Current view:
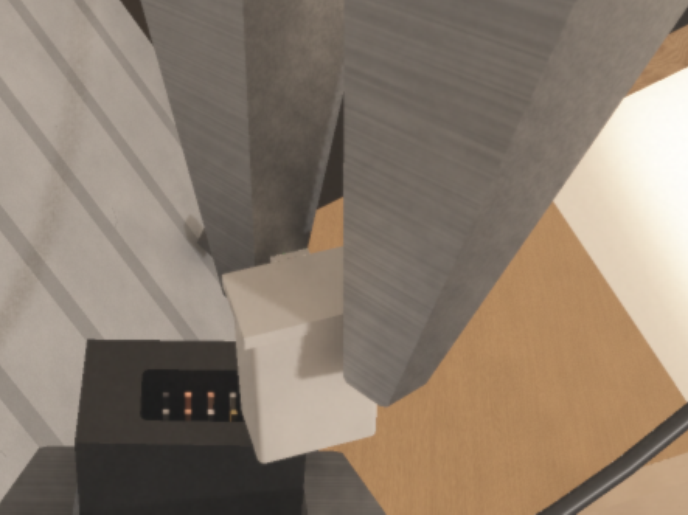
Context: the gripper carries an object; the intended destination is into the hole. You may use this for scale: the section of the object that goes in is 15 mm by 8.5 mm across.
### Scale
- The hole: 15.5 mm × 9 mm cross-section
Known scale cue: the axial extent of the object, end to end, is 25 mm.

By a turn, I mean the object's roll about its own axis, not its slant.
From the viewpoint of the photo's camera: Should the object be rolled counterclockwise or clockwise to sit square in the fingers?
counterclockwise
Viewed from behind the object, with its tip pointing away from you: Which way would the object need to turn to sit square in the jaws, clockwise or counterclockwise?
counterclockwise
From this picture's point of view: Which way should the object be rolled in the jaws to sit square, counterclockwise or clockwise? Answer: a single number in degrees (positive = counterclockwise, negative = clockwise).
+28
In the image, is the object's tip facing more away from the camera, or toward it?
away
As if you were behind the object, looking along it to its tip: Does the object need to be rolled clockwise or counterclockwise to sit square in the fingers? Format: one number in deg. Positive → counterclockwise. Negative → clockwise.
+28
